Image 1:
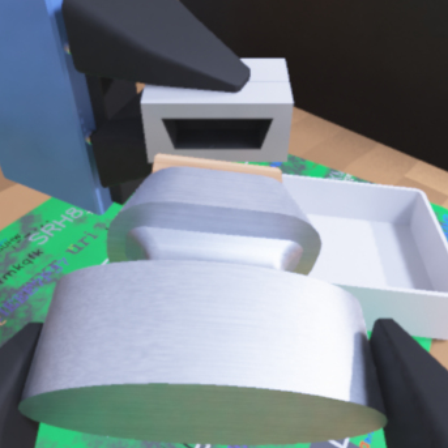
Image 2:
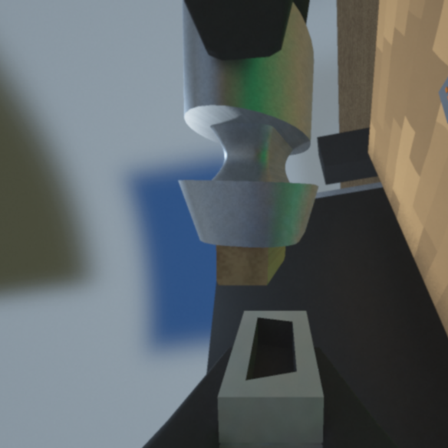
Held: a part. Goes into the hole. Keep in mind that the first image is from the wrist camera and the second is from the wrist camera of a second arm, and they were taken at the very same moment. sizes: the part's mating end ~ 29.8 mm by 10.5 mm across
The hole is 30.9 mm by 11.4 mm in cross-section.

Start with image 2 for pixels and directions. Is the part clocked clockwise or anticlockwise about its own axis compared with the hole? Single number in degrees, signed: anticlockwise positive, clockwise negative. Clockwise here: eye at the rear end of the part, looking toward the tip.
-9.7
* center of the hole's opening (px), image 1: (217, 134)
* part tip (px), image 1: (215, 175)
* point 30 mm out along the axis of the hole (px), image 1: (216, 216)
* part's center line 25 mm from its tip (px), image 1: (214, 265)
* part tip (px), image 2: (257, 269)
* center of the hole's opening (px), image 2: (273, 342)
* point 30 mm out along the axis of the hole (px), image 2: (273, 233)
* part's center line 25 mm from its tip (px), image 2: (259, 172)
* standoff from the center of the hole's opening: 20.6 mm
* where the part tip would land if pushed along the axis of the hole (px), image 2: (258, 342)
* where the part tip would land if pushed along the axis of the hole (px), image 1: (216, 122)
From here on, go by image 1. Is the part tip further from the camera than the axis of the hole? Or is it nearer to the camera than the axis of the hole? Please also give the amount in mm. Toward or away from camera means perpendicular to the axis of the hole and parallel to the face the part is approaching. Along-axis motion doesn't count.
4.0 mm nearer
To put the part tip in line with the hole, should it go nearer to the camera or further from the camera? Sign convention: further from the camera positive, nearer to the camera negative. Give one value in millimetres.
+4.0
